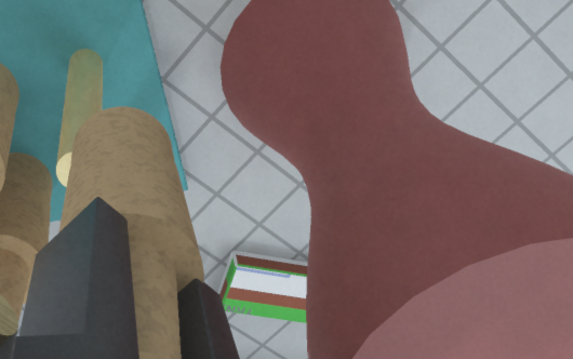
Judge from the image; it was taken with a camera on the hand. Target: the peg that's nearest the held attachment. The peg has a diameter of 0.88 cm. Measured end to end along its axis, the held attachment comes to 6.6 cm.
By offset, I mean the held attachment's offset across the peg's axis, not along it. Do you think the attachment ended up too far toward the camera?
Yes
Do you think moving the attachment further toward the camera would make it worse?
Yes
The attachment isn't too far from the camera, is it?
No, it isn't.
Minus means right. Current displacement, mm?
-8 mm
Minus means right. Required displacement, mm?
8 mm
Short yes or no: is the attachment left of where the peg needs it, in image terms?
No
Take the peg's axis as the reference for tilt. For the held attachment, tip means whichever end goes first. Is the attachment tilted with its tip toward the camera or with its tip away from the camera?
It's tilted 3° with its tip away from the camera.
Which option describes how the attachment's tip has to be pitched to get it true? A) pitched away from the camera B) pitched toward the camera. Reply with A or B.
B
